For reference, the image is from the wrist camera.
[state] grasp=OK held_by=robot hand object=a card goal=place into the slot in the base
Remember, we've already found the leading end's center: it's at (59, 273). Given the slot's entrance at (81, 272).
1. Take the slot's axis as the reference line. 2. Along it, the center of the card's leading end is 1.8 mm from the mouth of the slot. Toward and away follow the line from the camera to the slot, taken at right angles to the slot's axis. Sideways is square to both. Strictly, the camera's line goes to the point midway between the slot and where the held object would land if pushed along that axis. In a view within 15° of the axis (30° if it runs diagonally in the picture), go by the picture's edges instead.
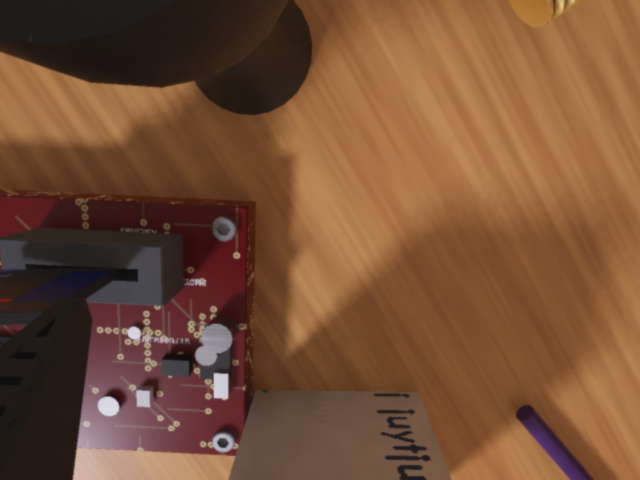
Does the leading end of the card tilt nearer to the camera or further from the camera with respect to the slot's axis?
Further
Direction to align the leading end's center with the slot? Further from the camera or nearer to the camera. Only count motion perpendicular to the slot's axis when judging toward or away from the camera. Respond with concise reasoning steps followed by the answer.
Leading end at (59, 273), slot at (81, 272)
Gap along the axis ≈ 1.8 mm
Pushed straight in, it lands at (64, 271)
Its miss has a component of 14.2 px further from the camera
Scale that way ≈ 4.31 px/mm
Offset = 14.2 / 4.31 = 3.3 mm
So: Nearer
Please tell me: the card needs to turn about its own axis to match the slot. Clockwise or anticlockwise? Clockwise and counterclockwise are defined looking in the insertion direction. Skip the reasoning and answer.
Clockwise
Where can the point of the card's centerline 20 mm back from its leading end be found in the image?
(6, 297)
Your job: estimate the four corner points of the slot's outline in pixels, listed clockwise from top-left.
(25, 263), (137, 269), (138, 281), (26, 276)
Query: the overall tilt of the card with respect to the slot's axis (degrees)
8°
